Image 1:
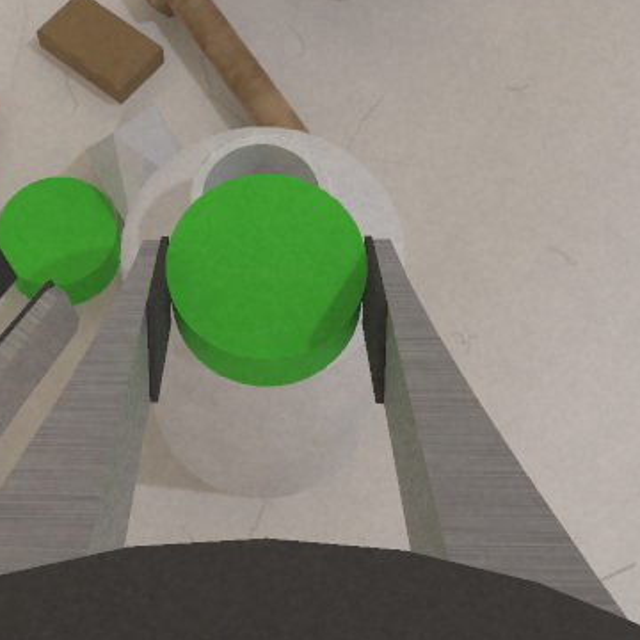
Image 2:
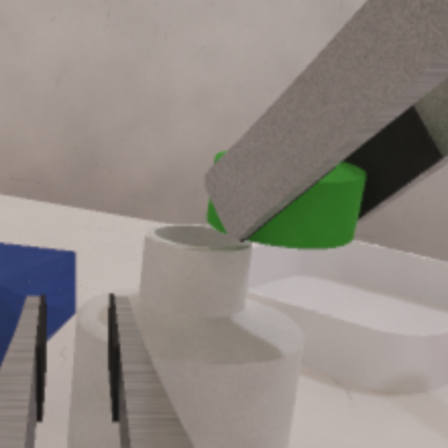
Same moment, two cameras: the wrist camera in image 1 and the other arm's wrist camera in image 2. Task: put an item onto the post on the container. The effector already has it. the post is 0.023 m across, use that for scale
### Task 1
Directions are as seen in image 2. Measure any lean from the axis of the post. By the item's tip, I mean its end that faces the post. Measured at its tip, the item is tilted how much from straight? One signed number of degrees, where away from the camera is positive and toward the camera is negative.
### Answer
+1.8°

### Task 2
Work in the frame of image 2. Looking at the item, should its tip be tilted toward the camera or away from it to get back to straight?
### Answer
toward

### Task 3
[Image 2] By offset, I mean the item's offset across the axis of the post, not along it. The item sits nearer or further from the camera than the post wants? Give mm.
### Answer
Nearer, 13 mm.
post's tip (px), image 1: (261, 194)
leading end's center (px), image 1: (266, 296)
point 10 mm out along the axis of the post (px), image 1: (260, 163)
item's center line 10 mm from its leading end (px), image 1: (266, 270)
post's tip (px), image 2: (198, 235)
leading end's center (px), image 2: (278, 228)
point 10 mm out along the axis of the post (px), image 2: (203, 189)
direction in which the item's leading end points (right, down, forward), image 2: [-0.07, 0.94, 0.34]
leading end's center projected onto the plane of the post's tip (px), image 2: (274, 259)
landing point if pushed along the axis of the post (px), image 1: (266, 313)

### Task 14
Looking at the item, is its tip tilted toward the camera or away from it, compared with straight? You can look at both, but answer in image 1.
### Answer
away

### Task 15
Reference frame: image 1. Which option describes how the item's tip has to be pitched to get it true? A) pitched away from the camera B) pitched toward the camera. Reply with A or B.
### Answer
B
